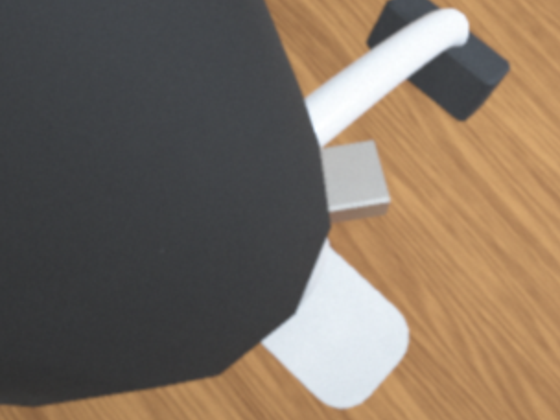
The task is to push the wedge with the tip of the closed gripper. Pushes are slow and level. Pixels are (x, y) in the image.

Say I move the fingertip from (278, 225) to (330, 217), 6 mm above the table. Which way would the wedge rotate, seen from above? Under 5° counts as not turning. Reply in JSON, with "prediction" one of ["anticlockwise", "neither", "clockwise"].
{"prediction": "anticlockwise"}
